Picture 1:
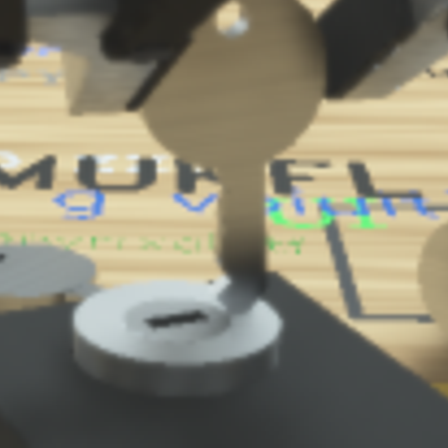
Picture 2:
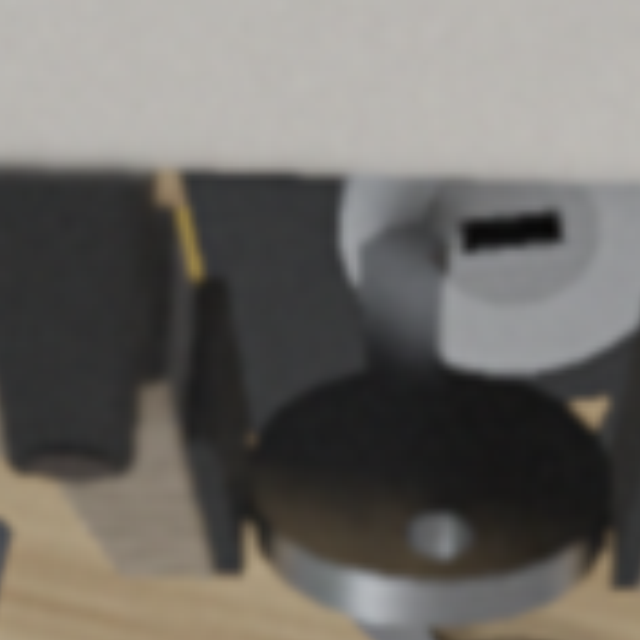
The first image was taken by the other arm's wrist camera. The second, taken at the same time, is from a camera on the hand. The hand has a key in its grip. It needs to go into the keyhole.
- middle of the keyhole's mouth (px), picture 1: [177, 319]
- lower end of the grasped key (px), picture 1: [237, 310]
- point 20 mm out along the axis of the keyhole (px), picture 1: [183, 165]
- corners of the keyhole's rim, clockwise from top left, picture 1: [143, 319], [199, 310], [211, 319], [153, 329]
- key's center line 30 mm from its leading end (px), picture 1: [230, 78]
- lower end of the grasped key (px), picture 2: [403, 238]
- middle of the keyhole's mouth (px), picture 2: [511, 231]
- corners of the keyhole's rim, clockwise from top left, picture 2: [457, 219], [561, 207], [565, 243], [462, 254]
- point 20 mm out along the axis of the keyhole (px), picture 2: [515, 387]
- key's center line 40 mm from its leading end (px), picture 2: [439, 581]
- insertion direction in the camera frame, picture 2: [0.02, -0.60, 0.80]
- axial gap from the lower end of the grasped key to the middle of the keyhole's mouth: 0 mm
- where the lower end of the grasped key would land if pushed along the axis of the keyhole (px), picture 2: [403, 236]
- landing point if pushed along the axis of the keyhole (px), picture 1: [237, 312]
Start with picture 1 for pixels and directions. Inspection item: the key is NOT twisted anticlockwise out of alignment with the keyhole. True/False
True
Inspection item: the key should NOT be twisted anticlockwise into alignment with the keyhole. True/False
False
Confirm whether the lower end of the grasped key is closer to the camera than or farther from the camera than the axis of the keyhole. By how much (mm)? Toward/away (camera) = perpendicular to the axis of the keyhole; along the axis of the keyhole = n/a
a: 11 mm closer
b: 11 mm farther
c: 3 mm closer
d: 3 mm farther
d
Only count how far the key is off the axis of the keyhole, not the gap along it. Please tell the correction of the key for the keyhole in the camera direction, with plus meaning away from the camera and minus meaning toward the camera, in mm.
-3 mm
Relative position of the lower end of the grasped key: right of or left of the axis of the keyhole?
right
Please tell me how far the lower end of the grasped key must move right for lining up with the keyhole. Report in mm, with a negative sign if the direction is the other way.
-7
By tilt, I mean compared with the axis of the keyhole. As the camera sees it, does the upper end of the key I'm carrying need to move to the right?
Yes
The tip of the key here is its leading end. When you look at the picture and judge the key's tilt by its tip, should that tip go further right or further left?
The tip should go further left.
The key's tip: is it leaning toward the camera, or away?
away
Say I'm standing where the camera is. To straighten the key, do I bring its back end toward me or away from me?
Away
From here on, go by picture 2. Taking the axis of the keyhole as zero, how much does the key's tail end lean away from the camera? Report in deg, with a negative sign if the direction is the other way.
0
